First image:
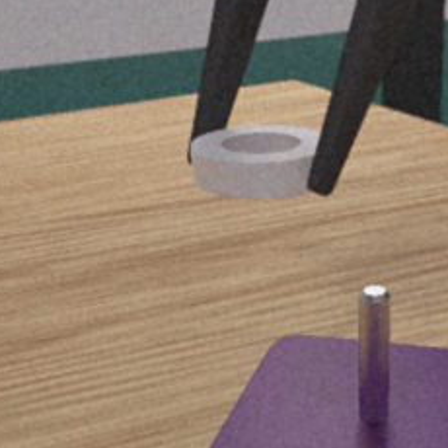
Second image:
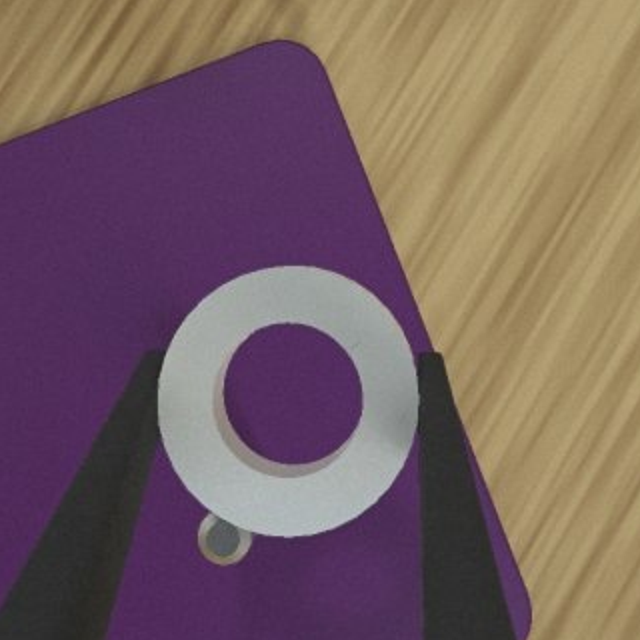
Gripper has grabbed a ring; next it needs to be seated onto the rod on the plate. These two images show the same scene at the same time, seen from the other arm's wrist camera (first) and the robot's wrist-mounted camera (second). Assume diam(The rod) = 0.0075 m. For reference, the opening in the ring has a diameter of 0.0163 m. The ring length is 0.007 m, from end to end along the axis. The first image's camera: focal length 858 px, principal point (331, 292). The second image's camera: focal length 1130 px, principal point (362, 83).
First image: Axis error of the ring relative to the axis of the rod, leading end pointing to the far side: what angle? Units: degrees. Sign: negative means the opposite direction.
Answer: 0
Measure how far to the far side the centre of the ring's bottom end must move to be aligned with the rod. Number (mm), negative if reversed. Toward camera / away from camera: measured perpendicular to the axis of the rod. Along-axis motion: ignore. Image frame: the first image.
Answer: 12.3
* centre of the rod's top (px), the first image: (374, 290)
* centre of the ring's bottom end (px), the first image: (262, 177)
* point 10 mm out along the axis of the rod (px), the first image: (375, 250)
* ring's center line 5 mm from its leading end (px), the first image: (261, 153)
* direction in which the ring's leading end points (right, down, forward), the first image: [0.01, 0.91, 0.42]
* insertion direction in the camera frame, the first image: [0.01, 0.91, 0.42]
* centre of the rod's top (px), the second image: (222, 539)
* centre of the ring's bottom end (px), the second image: (294, 390)
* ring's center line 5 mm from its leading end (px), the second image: (289, 396)
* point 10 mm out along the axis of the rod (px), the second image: (211, 558)
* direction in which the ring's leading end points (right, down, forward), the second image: [0.04, 0.14, 0.99]
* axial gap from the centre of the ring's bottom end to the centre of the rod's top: 31.7 mm
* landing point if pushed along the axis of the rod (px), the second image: (314, 363)
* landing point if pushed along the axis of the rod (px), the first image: (269, 316)
